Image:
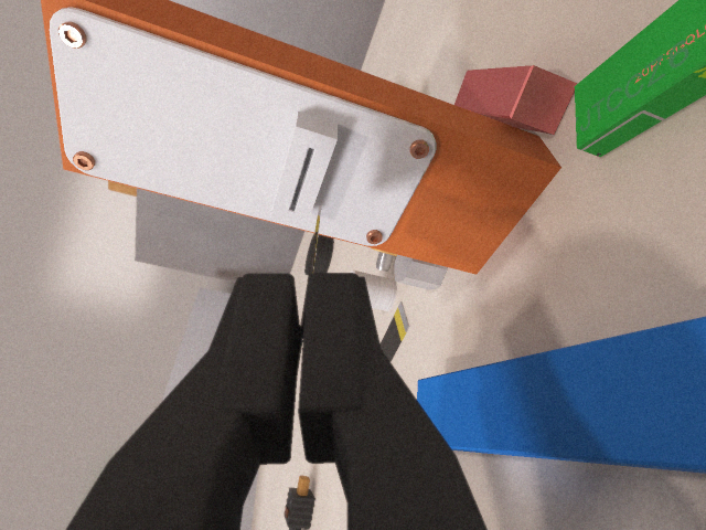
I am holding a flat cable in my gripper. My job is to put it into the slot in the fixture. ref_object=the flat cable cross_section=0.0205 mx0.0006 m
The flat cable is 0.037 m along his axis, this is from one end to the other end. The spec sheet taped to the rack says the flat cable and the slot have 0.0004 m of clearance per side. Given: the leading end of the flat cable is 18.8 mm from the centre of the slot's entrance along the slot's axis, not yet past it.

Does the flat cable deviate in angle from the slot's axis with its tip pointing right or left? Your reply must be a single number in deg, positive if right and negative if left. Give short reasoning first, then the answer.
Tip at (316, 238)
30 mm back along its center line: (302, 332)
If it were straight, that would be at (311, 334)
The difference has a component of 9.3 px left
At about 4.93 px/mm, that's 9.3 / 4.93 = 1.9 mm
Its rear end leans asin(1.9 / 30) = 4° that way, so its tip points right
=> 4
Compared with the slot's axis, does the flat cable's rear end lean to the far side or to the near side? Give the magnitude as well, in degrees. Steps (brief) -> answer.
Tip at (316, 238)
30 mm back along its center line: (302, 332)
If it were straight, that would be at (311, 334)
The difference has a component of 1.2 px to the near side
At about 2.96 px/mm, that's 1.2 / 2.96 = 0.4 mm
Its rear end leans asin(0.4 / 30) = 1° that way, so its tip points to the far side
=> Near side, 1°
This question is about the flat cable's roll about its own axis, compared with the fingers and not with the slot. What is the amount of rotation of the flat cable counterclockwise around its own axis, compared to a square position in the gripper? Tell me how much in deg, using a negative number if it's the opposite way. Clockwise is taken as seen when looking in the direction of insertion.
-8
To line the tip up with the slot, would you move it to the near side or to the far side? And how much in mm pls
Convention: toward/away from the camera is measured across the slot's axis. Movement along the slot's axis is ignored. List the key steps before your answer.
Tip at (316, 238), slot at (301, 181)
Gap along the axis ≈ 18.8 mm
Pushed straight in, it lands at (319, 195)
Its miss has a component of 11.8 px to the far side
Scale that way ≈ 2.96 px/mm
Offset = 11.8 / 2.96 = 4.0 mm
=> Near side, 4.0 mm
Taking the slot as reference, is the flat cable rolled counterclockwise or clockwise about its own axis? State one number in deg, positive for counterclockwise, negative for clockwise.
11
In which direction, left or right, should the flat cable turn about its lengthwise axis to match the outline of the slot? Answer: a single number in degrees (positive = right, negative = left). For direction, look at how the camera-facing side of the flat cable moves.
11
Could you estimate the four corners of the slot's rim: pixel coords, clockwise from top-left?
(308, 148), (314, 149), (294, 211), (289, 210)
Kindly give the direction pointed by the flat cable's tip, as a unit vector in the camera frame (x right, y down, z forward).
[0.04, -0.68, 0.73]
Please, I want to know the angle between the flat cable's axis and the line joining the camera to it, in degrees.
40°
